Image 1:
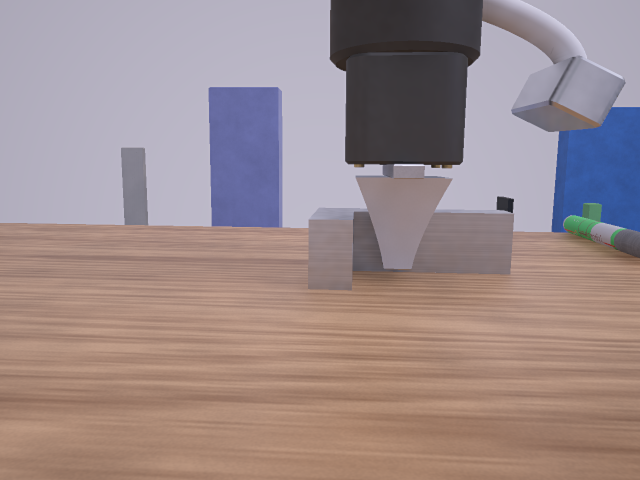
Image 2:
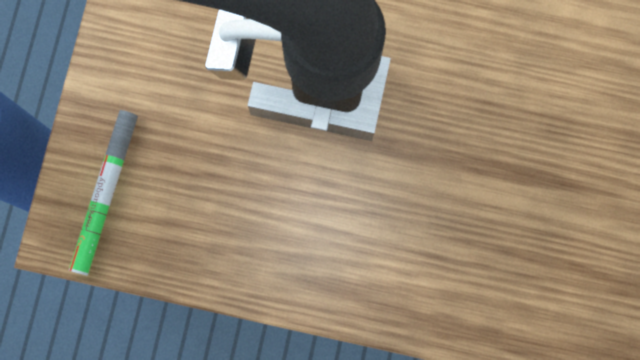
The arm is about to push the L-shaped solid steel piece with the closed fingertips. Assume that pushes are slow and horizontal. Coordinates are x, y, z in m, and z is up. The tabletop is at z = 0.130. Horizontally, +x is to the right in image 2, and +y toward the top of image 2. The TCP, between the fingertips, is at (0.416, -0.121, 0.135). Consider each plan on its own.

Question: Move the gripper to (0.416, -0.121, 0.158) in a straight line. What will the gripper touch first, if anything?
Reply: Nothing

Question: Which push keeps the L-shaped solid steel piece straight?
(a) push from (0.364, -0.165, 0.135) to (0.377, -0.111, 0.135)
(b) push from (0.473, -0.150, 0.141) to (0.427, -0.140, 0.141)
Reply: (b)

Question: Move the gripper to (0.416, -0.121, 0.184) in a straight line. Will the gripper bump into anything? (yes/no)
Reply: no

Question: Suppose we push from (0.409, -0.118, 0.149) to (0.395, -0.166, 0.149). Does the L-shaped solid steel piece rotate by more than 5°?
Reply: Yes

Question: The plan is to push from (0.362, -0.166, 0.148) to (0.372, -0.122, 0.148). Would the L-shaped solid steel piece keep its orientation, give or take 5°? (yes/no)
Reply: no

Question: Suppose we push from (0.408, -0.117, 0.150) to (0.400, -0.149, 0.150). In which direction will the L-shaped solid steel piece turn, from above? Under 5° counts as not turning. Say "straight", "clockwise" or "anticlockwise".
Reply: anticlockwise

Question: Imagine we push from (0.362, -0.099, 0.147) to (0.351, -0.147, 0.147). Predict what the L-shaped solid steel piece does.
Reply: It slides, and turns counterclockwise by about 25° (seen from above).

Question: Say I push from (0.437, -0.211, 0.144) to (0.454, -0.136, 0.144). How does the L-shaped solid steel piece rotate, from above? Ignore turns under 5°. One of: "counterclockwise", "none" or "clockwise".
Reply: counterclockwise

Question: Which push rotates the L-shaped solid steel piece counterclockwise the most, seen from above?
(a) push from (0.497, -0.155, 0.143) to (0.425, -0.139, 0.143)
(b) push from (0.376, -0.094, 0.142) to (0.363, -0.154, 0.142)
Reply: (b)
